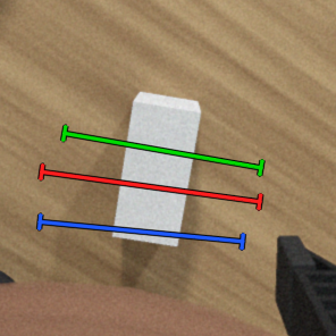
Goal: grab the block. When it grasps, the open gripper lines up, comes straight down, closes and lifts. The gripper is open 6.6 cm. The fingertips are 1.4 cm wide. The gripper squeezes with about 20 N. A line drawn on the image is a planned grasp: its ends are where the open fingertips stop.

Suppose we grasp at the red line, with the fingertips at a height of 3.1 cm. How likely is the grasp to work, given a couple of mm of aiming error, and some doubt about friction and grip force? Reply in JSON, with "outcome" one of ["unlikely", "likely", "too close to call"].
{"outcome": "unlikely"}
